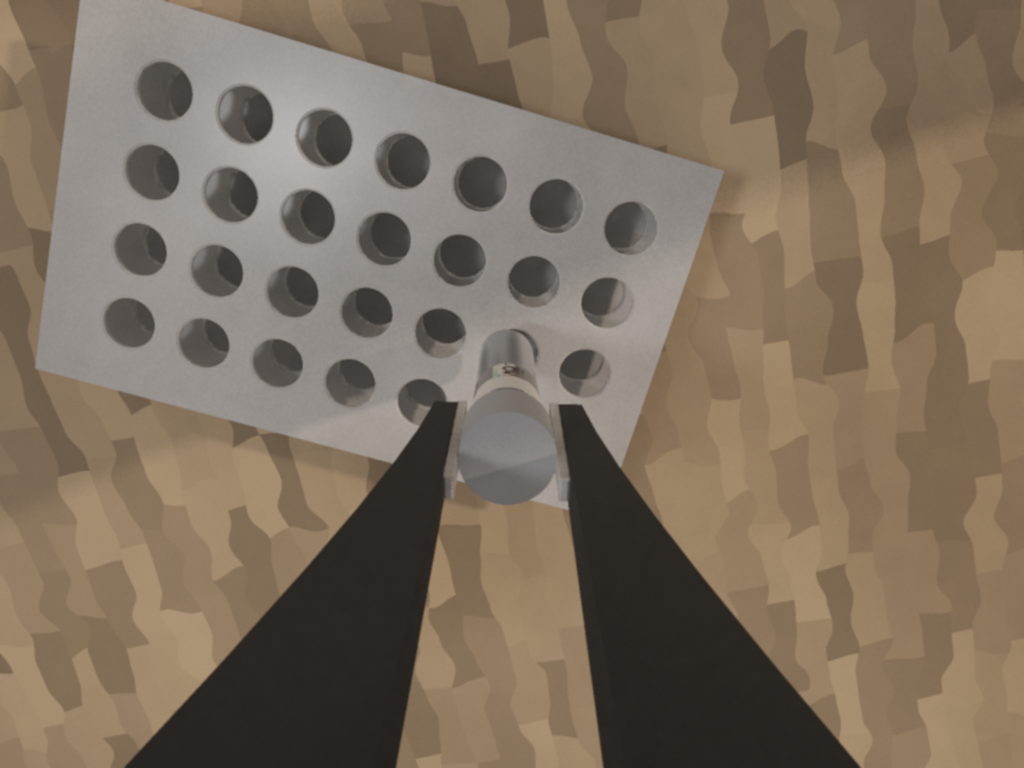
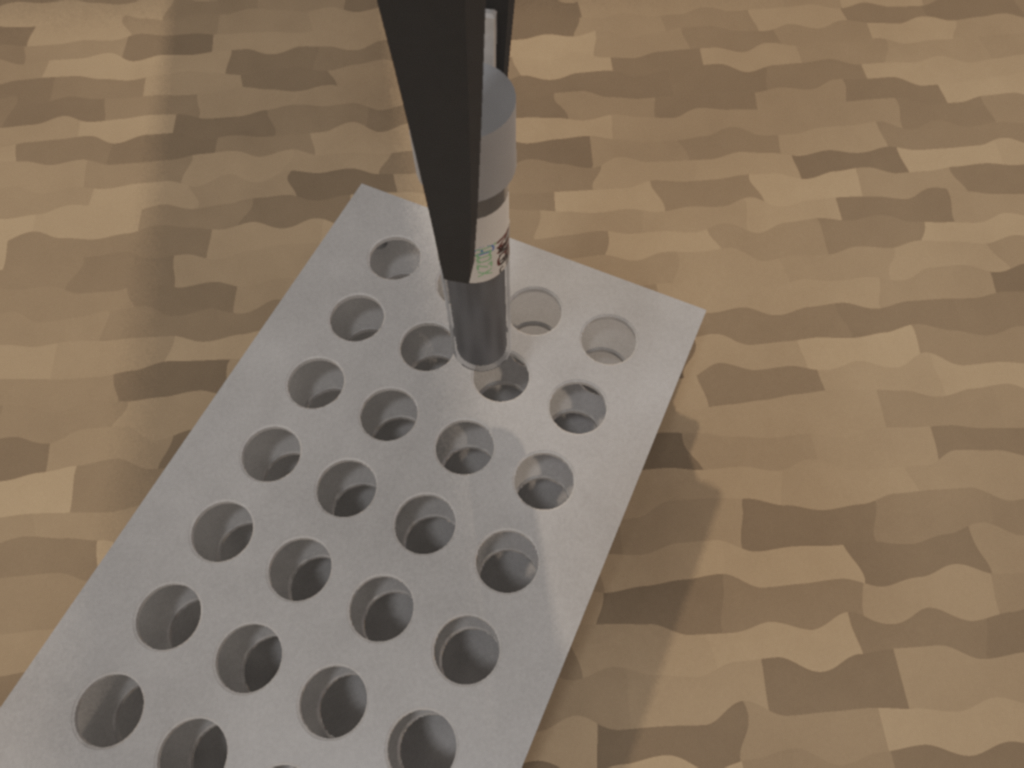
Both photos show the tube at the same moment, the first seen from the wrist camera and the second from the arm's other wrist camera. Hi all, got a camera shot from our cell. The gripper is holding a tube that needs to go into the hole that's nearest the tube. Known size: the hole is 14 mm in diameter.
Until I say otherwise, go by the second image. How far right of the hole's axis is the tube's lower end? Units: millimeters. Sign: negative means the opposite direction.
-4.1
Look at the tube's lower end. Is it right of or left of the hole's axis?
left
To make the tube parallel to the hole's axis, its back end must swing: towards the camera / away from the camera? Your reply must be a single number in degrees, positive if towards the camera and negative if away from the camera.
0.7
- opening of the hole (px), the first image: [512, 354]
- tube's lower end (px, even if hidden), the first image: [506, 354]
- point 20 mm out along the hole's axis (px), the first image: [512, 373]
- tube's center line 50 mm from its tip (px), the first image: [507, 415]
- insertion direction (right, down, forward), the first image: [0.00, -0.27, 0.96]
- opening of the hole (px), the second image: [501, 375]
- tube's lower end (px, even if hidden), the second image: [482, 347]
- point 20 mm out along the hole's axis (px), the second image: [499, 335]
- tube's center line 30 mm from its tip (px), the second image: [475, 271]
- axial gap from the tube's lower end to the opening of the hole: 16.3 mm
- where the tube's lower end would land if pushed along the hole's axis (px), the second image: [484, 379]
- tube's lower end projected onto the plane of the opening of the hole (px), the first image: [506, 340]
